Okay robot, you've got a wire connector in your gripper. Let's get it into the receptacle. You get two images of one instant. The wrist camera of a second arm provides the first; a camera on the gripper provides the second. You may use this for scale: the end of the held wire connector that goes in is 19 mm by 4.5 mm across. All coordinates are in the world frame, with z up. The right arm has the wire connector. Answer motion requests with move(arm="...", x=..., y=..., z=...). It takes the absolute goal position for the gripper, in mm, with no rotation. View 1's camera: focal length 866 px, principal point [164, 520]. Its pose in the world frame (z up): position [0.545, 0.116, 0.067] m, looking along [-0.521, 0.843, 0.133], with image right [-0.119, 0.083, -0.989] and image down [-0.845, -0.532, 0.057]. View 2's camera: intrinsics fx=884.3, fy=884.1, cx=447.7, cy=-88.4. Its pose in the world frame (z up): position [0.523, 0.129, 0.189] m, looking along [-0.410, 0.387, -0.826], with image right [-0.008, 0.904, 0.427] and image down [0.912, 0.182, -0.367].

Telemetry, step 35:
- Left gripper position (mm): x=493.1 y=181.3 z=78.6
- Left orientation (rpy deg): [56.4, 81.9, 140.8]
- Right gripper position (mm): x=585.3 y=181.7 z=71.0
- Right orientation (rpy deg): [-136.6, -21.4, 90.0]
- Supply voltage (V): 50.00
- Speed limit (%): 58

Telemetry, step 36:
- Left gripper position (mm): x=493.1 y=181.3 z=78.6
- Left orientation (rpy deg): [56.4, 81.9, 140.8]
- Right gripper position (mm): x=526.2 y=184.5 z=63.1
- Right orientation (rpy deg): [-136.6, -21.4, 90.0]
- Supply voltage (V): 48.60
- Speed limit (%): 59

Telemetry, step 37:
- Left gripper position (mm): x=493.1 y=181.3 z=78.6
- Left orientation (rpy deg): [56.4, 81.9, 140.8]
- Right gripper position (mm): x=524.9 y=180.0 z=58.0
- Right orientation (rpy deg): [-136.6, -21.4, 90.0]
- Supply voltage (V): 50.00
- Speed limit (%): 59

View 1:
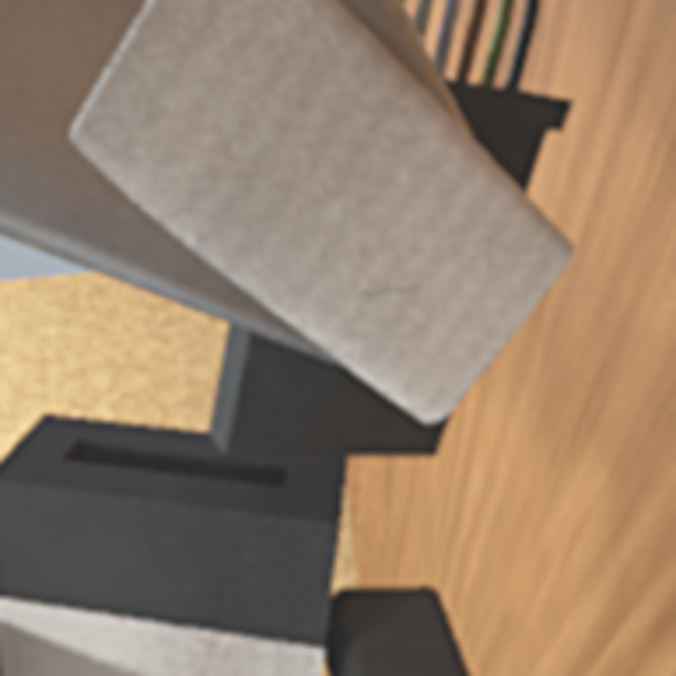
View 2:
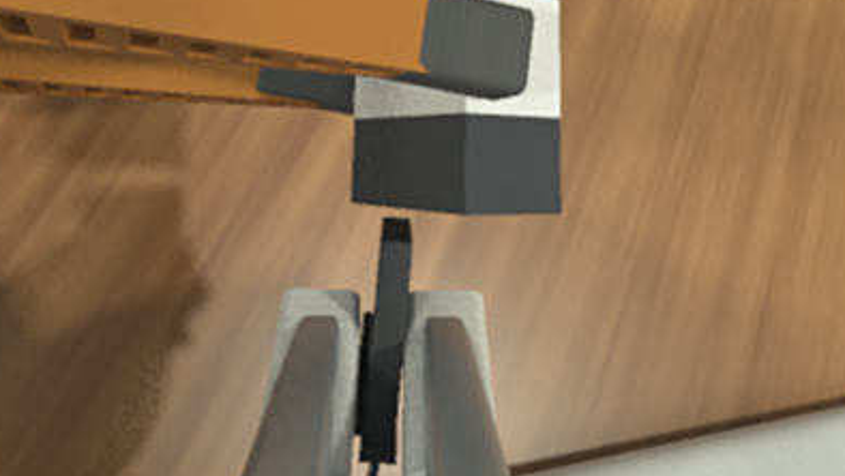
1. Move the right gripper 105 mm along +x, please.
move(arm="right", x=629.9, y=180.0, z=58.0)

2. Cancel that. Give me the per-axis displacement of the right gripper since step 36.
x=-1.3 y=-4.5 z=-5.1

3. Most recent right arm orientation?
[-136.6, -21.4, 90.0]
